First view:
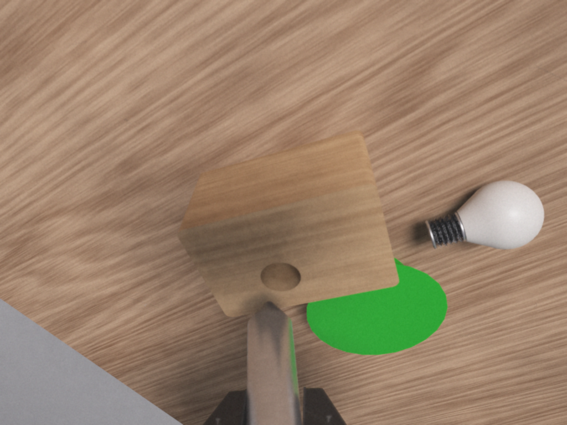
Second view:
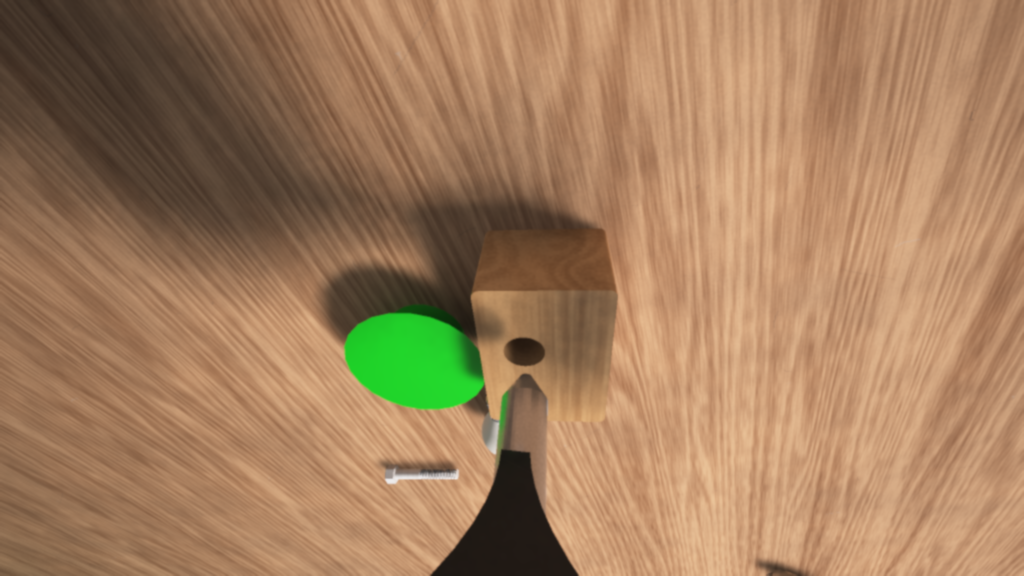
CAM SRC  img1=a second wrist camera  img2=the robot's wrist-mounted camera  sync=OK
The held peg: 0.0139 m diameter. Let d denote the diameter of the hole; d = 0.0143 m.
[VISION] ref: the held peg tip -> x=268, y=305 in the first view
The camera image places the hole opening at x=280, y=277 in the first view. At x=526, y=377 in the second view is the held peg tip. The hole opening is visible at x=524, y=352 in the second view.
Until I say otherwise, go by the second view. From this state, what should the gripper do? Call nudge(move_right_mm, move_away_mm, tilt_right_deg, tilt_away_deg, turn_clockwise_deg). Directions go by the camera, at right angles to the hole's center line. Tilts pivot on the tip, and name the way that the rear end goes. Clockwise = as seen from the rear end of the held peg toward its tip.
nudge(-1.1, 3.1, 0, -6, 0)
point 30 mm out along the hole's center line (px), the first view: x=276, y=350
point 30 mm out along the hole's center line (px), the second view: x=518, y=429
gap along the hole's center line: 13 mm
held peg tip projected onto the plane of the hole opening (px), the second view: x=528, y=346
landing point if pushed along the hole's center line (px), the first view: x=271, y=276
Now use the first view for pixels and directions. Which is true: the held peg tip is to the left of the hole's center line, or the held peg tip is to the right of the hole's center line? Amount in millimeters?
left, 3 mm
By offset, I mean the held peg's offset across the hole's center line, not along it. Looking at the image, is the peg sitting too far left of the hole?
Yes
